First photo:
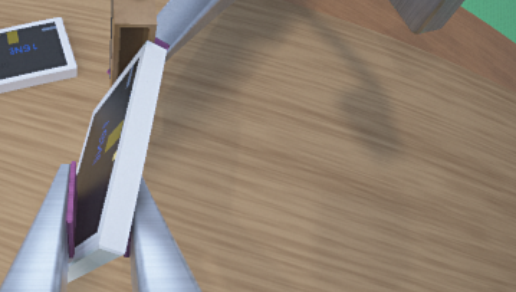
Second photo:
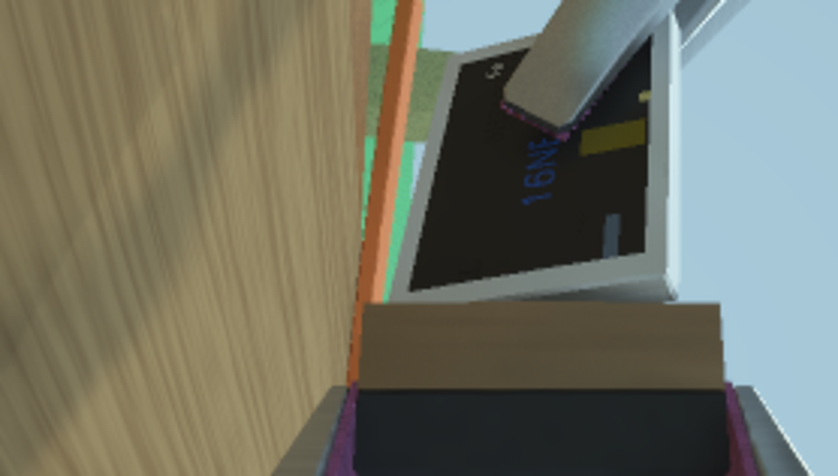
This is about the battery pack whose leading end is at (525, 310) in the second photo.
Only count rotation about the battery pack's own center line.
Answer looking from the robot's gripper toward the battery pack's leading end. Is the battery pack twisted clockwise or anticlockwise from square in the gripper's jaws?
Clockwise
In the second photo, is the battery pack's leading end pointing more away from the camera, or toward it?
Toward
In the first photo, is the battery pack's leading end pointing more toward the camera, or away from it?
Away
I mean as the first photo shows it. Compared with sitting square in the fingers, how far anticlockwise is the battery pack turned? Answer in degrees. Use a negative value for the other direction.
-22
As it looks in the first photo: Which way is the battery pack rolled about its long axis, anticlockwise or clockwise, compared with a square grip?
Clockwise
